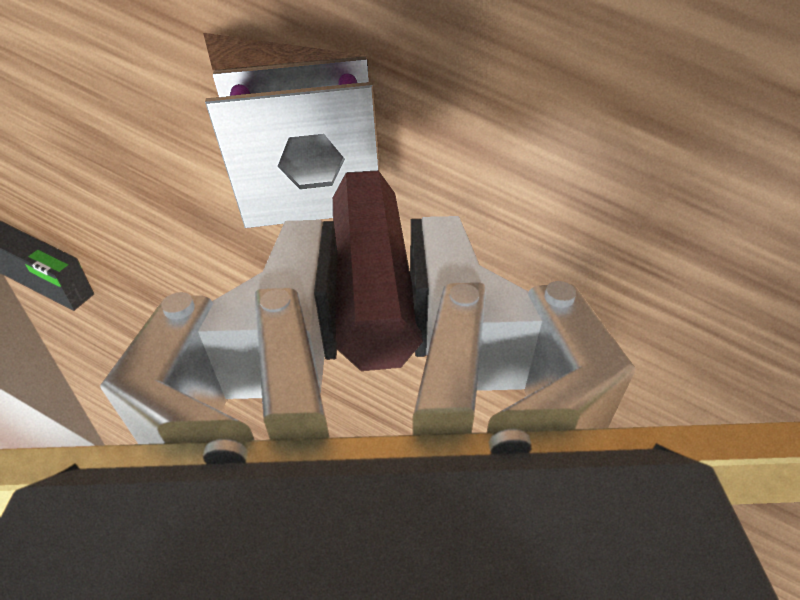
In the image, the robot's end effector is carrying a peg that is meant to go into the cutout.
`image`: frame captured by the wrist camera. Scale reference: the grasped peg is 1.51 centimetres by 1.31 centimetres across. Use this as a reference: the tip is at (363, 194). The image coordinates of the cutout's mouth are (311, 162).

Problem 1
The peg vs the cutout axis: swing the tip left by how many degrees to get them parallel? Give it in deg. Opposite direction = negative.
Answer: 2
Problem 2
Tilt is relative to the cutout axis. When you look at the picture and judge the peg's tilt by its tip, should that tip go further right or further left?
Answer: The tip should go further left.
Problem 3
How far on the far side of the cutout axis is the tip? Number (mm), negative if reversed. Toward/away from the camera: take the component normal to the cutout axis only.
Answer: 0
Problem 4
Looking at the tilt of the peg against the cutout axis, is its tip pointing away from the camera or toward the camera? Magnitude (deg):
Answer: 1° away
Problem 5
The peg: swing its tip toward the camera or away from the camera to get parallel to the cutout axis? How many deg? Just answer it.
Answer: 1° toward
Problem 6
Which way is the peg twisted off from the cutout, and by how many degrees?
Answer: Clockwise, 2°
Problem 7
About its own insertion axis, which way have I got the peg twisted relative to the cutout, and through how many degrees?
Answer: Clockwise, through 2 degrees.
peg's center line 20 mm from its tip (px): (369, 246)
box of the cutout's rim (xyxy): [278, 134, 343, 189]
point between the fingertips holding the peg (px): (374, 253)
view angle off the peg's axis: 33°
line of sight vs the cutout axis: 30°
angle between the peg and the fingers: 4°
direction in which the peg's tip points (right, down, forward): [-0.11, -0.69, 0.72]
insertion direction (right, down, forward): [-0.13, -0.70, 0.70]
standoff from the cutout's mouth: 16 mm
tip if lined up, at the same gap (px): (312, 197)
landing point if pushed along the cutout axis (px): (358, 160)
